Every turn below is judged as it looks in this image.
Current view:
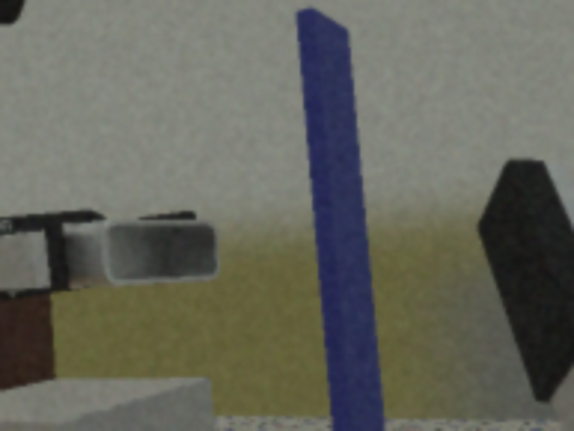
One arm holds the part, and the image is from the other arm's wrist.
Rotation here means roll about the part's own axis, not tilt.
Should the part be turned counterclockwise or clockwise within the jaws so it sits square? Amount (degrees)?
5° counterclockwise
